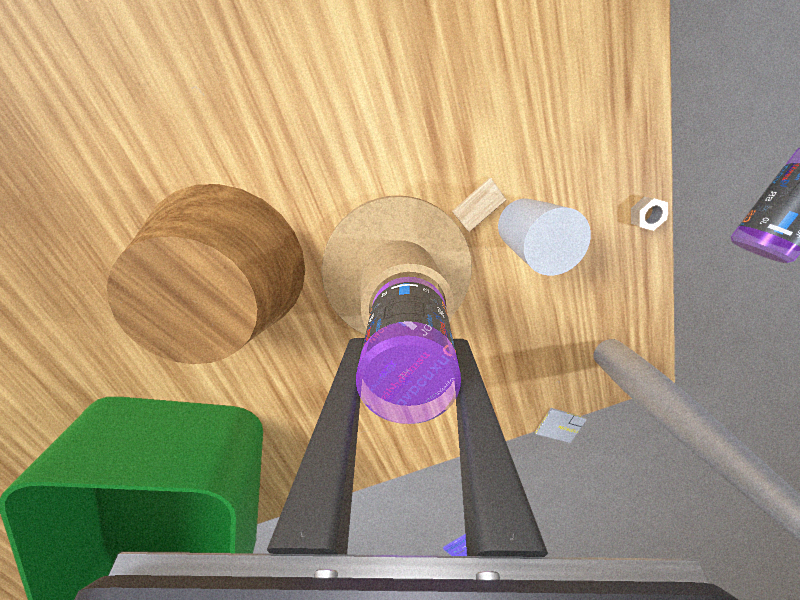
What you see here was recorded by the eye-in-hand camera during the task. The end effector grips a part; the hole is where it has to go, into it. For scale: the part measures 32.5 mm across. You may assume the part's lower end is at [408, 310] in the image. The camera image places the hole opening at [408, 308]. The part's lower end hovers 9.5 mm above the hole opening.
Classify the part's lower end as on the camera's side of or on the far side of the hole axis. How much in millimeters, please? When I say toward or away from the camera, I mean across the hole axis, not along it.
4 mm to the camera's side
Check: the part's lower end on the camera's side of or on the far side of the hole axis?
camera's side
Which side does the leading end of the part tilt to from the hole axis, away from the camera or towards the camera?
away
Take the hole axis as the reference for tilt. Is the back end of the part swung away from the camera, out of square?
No
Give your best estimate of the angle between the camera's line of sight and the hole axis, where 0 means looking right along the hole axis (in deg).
25.3
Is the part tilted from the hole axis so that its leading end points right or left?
right
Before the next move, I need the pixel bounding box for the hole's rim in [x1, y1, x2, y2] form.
[369, 271, 446, 342]
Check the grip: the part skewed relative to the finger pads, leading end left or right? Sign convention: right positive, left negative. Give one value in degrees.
0.0
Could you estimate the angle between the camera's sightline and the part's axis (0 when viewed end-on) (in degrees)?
23.5
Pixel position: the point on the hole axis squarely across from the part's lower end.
[410, 317]
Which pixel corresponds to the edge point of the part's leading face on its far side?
[416, 337]
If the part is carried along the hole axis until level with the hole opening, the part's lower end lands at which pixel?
[406, 301]
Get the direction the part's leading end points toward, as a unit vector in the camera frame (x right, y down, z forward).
[0.01, -0.40, 0.91]
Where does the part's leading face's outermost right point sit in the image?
[440, 302]
